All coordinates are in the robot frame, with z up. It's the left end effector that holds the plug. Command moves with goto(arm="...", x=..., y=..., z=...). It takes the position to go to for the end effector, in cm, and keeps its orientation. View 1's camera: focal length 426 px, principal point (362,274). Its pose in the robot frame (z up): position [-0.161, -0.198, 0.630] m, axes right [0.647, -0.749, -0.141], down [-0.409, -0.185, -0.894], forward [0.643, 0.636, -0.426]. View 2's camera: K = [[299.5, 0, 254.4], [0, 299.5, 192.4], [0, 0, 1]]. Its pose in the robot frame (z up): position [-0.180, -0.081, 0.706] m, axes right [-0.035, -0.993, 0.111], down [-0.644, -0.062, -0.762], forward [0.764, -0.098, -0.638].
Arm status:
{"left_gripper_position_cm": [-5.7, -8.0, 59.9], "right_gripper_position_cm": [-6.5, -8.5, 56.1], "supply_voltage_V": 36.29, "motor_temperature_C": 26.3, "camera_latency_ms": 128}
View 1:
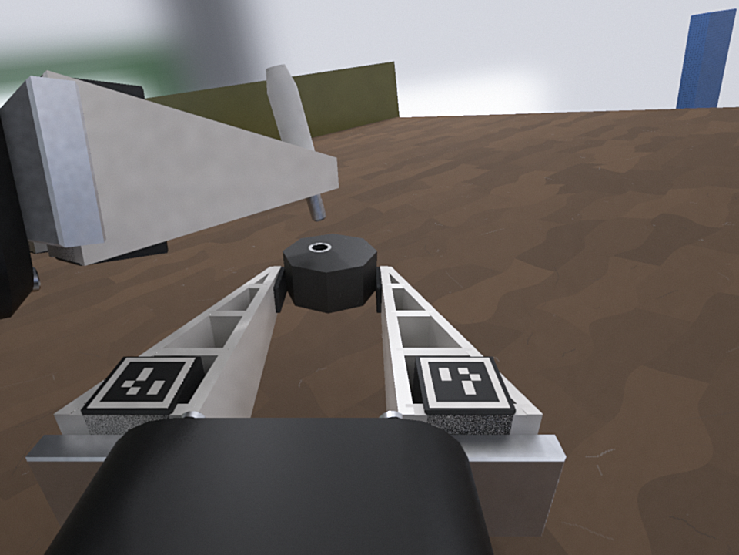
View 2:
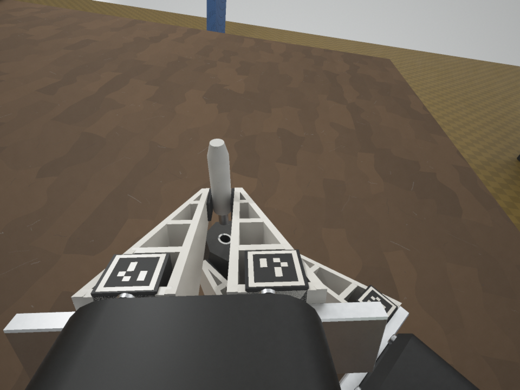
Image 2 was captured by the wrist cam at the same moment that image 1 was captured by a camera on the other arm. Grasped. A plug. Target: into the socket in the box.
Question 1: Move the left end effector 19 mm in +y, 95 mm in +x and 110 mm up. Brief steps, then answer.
Now at [-5.7, -8.0, 59.9]
Move by [9.5, 1.9, 11.0]
x: -5.7 + 9.5 = 3.8
y: -8.0 + 1.9 = -6.1
z: 59.9 + 11.0 = 70.9
=> goto(arm="left", x=3.8, y=-6.1, z=70.9)
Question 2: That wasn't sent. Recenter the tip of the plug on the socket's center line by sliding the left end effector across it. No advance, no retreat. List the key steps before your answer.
Now at [-5.7, -8.0, 59.9]
Move by [-0.3, -0.2, 0.0]
x: -5.7 - 0.3 = -6.0
y: -8.0 - 0.2 = -8.2
z: 59.9 + 0.0 = 59.9
=> goto(arm="left", x=-6.0, y=-8.2, z=59.9)
